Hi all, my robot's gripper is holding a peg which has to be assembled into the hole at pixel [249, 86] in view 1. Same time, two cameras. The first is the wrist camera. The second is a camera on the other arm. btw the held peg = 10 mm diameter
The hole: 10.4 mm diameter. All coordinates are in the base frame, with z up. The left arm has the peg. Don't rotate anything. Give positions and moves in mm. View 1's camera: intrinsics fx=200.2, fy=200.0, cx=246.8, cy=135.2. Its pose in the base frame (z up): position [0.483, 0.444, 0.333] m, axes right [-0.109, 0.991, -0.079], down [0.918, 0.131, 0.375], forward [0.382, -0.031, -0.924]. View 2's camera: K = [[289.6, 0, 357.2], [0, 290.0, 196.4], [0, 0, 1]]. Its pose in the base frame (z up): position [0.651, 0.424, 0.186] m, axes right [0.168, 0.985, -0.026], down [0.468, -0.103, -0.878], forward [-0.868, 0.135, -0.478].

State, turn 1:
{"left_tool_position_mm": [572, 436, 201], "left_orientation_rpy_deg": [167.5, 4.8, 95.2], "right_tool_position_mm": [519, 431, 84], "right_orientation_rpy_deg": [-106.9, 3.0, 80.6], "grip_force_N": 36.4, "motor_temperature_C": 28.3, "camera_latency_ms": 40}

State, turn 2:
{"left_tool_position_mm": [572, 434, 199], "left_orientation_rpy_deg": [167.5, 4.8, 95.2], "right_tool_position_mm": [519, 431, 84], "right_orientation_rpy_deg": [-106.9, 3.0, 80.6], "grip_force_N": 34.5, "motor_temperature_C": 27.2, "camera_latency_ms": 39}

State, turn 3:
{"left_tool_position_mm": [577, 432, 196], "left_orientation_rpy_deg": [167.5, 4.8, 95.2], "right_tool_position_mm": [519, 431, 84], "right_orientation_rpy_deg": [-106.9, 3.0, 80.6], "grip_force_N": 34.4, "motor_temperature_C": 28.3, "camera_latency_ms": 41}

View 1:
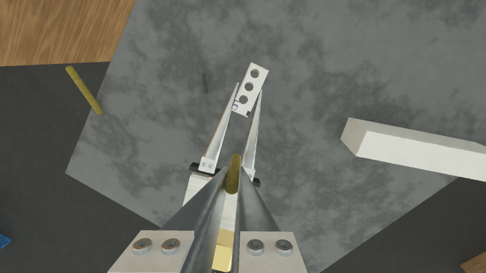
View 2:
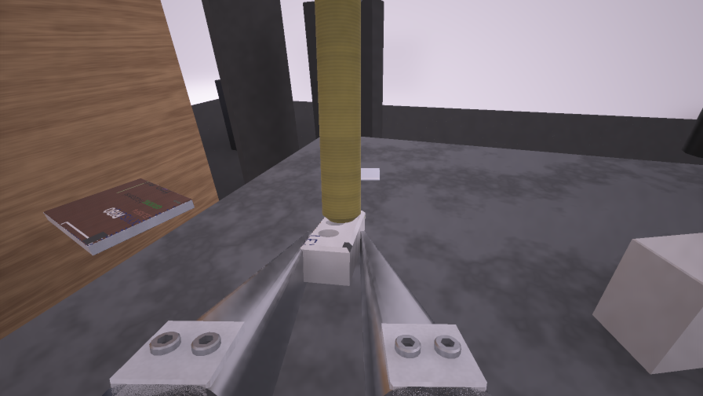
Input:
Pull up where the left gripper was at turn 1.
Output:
[572, 436, 201]

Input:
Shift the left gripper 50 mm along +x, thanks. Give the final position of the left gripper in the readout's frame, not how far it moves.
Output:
[627, 432, 196]
